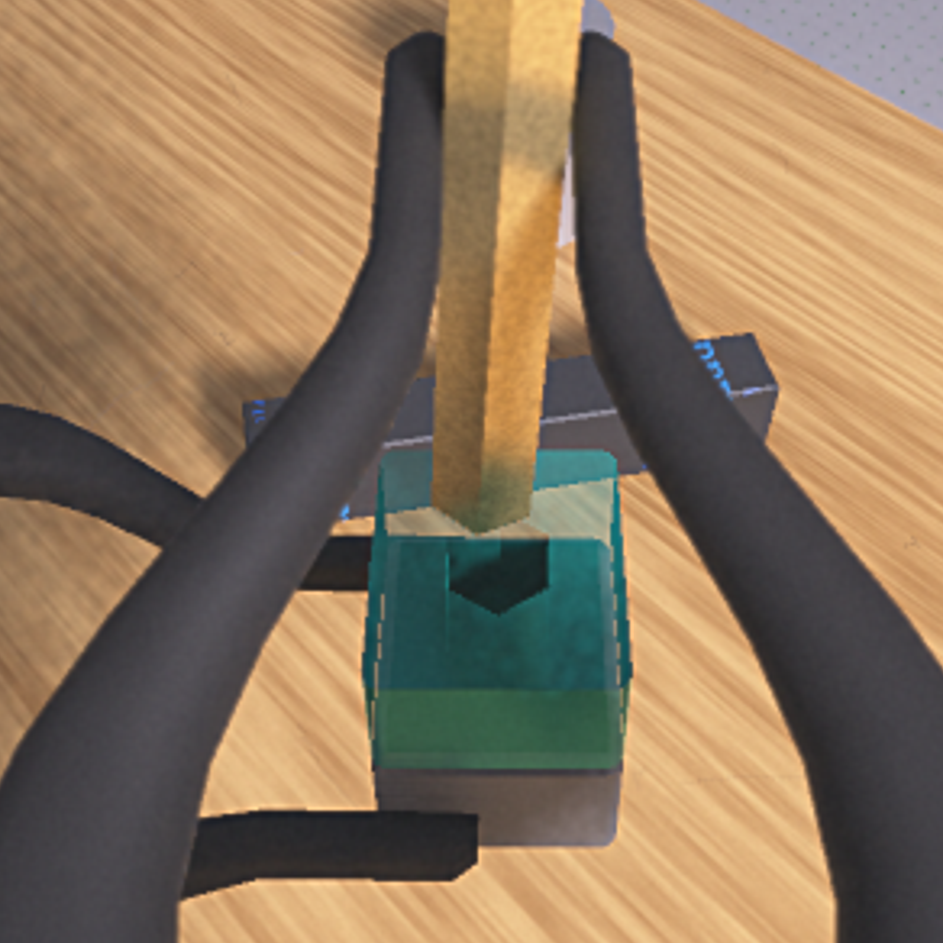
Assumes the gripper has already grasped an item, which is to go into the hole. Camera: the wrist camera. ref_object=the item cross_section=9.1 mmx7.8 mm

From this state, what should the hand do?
Swing the item's back end 3° to the left, pivoting on its tip. Turn it 5° anticlockwise, as seen from its back end. Shift the item 0.001 m to the right and 0.002 m toward the viewer. Then push it straight in.
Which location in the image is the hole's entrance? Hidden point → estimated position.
x=497, y=560
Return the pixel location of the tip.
x=483, y=491
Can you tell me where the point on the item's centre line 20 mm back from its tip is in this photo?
x=495, y=317
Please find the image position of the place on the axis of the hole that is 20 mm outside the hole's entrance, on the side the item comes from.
x=496, y=400
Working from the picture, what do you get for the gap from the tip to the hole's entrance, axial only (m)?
0.007
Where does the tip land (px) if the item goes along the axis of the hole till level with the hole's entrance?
x=483, y=541
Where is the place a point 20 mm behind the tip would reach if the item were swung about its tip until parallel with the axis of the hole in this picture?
x=480, y=319
